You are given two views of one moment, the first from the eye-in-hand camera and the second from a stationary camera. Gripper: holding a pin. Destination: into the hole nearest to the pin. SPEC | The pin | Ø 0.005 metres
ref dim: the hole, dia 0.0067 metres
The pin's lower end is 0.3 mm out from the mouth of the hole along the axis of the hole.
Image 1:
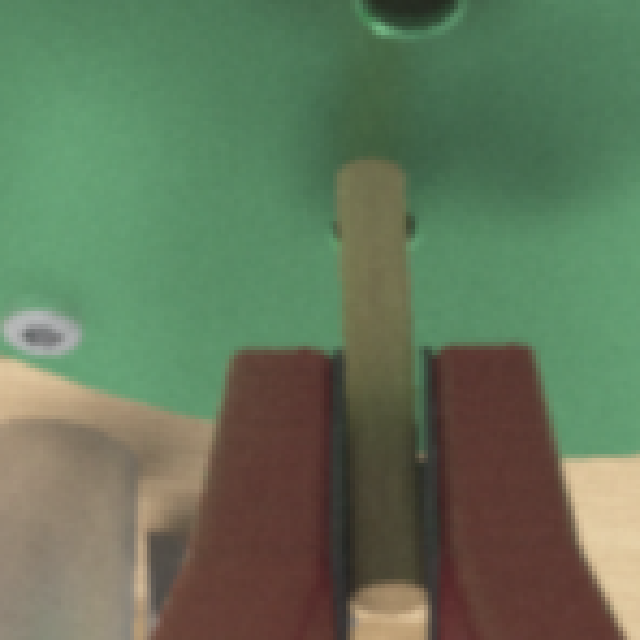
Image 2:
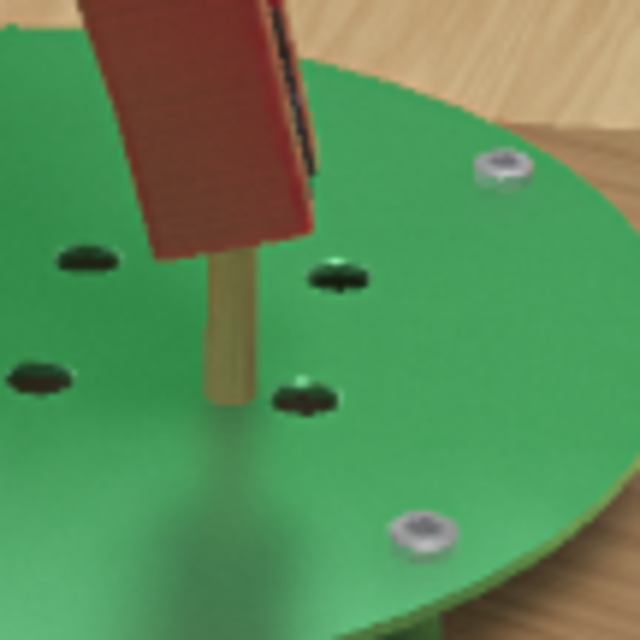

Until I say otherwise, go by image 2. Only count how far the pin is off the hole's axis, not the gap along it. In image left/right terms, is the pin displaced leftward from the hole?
Yes
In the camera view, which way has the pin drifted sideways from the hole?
To the left
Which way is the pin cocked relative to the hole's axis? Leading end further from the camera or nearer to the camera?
nearer
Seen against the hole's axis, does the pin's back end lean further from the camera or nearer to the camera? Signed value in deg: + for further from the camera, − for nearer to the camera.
2
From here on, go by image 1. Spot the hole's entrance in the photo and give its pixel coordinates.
[374, 232]
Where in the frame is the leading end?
[370, 179]
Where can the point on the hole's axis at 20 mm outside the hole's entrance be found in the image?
[374, 459]
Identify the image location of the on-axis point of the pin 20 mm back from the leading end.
[381, 413]
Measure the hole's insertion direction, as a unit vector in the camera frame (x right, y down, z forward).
[-0.01, -0.89, 0.46]
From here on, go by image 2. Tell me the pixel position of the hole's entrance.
[304, 397]
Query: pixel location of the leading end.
[231, 394]
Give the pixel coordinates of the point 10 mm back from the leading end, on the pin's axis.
[232, 302]
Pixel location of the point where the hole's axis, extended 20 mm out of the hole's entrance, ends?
[307, 215]
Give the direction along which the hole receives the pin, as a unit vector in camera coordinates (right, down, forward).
[0.02, 0.86, 0.52]
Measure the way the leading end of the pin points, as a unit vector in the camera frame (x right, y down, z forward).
[0.02, 0.88, 0.48]
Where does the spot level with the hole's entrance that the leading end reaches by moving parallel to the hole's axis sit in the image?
[231, 396]
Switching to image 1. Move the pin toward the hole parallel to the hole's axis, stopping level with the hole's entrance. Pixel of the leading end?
[370, 176]
